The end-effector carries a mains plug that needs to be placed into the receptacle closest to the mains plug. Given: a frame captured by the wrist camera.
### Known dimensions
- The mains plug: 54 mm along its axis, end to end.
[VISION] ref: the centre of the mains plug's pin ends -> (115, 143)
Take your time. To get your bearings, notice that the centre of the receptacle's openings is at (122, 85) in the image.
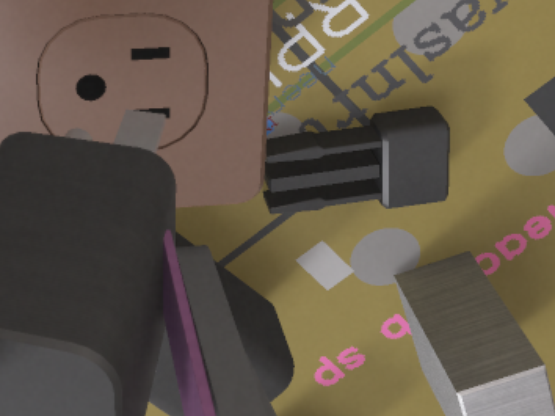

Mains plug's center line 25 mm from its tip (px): (74, 251)

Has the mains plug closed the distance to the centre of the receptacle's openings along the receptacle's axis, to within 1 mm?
No
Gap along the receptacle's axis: 21.4 mm
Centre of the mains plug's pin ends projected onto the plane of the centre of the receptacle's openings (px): (102, 75)
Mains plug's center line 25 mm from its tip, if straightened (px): (134, 250)

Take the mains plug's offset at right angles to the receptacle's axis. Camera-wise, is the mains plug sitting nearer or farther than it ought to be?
nearer

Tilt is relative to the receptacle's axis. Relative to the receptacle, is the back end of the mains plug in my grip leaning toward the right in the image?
No

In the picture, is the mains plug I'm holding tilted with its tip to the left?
No

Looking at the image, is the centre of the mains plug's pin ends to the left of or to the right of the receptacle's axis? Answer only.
Left

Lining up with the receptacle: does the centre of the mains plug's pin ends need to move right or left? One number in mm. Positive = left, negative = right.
-3.3
